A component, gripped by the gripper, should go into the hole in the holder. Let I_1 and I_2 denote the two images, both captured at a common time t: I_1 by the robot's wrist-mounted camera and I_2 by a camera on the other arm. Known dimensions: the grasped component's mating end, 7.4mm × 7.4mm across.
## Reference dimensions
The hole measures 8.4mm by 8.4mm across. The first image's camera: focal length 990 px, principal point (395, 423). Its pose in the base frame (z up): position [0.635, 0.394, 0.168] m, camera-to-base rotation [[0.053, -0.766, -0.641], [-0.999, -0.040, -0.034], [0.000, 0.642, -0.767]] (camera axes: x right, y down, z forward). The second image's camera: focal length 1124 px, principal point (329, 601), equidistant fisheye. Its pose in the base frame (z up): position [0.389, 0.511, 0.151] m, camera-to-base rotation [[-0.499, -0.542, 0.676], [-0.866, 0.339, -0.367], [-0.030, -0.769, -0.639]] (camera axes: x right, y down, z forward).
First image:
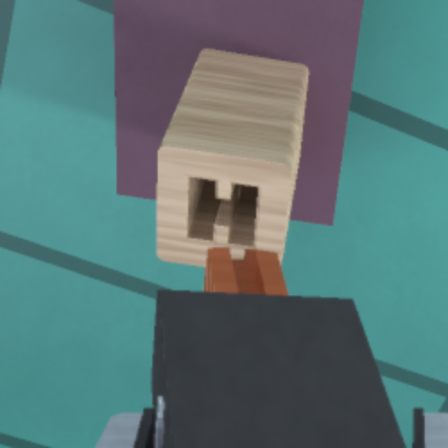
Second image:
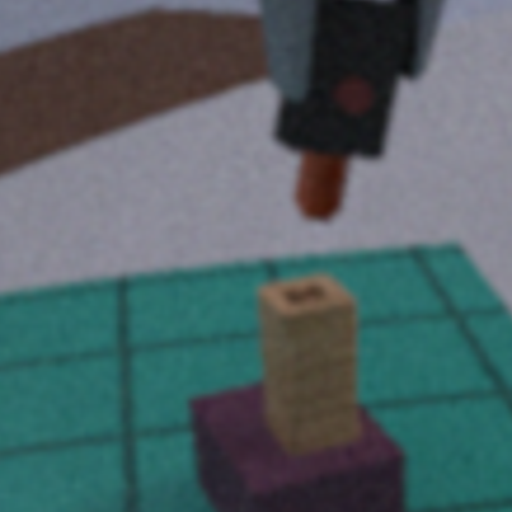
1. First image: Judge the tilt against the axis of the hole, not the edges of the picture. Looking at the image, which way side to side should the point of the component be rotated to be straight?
Right

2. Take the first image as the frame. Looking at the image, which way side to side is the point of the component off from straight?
Left

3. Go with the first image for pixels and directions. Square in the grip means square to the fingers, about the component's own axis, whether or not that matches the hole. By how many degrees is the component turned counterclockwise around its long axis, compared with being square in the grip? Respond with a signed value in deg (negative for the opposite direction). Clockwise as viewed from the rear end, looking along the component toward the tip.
-12

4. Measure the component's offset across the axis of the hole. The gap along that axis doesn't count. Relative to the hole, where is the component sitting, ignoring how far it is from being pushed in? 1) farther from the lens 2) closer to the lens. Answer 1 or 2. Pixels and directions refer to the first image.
2

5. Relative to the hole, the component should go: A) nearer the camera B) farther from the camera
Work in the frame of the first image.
B

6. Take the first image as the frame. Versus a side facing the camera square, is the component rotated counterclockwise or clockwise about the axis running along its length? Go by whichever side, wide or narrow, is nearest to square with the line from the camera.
Clockwise
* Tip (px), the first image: (235, 265)
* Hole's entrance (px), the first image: (221, 214)
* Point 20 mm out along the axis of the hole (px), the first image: (196, 302)
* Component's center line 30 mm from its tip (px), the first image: (273, 442)
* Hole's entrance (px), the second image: (305, 293)
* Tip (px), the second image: (314, 219)
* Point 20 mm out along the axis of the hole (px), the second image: (301, 201)
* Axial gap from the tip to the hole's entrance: 15 mm
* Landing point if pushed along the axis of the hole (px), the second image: (317, 286)
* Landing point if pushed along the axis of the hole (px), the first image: (250, 201)

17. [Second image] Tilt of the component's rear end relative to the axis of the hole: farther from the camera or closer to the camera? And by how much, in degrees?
Farther, 6°

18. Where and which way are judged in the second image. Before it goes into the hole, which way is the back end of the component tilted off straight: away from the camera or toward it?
The back end is tilted 6° away from the camera.

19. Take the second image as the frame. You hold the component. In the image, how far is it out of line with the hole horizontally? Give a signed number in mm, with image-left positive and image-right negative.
-2 mm

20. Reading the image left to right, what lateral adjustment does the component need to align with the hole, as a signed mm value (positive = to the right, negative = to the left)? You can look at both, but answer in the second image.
-2 mm
